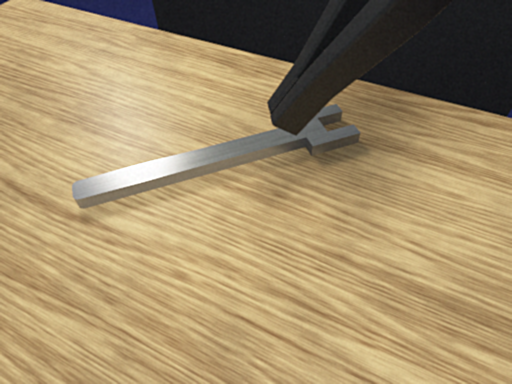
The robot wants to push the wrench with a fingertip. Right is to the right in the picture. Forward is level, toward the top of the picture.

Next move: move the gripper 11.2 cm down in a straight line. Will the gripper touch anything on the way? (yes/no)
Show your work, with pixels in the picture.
Path of the gripper's tip: (281, 118) to (277, 238)
Height above the table: 13.7 cm to 2.5 cm
Nothing is in the way.
Answer: no
